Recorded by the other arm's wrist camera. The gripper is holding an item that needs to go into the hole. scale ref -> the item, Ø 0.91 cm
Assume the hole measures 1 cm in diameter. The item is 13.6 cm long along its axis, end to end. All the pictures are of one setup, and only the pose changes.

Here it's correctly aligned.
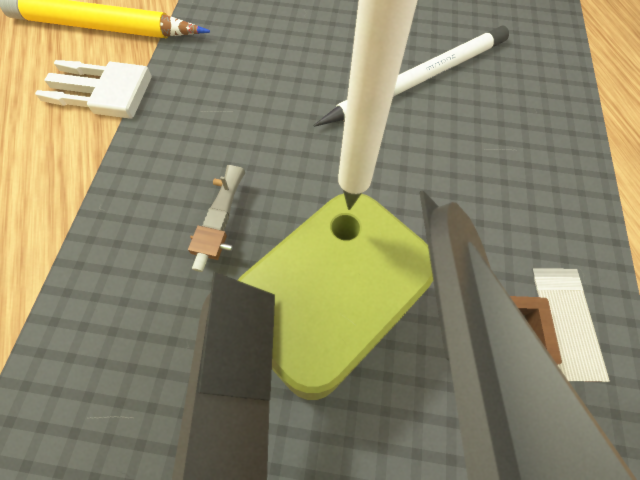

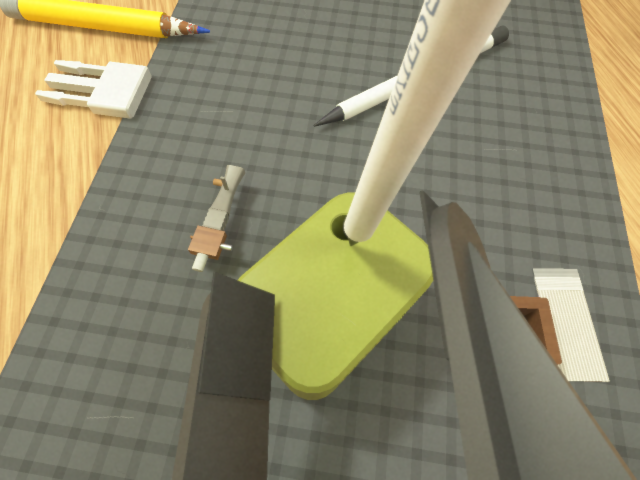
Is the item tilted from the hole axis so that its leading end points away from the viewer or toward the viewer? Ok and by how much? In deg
5° away
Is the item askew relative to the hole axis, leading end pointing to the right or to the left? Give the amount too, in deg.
4° left
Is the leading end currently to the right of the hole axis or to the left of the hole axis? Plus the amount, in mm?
2.9 mm right
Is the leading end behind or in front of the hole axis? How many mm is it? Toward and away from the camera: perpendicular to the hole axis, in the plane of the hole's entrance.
6.5 mm in front
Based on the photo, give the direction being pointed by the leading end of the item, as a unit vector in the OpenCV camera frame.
[-0.07, 0.34, 0.94]

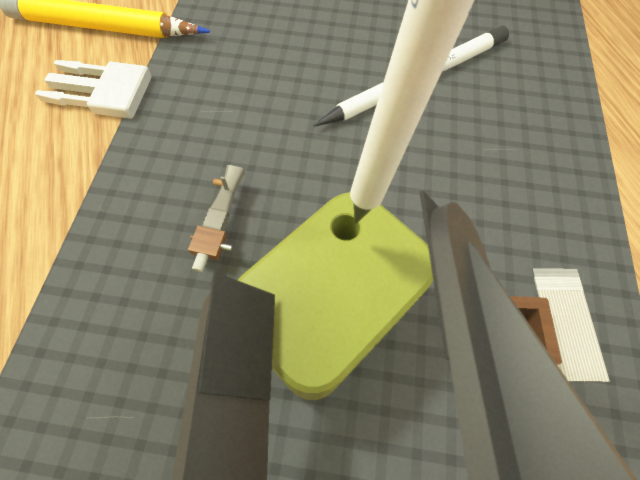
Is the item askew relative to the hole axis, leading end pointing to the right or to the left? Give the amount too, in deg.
4° left
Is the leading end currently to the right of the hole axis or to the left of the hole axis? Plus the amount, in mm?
3.0 mm right
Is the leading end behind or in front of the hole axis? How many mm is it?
3.3 mm in front
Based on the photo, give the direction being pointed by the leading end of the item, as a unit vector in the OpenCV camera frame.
[-0.09, 0.42, 0.90]
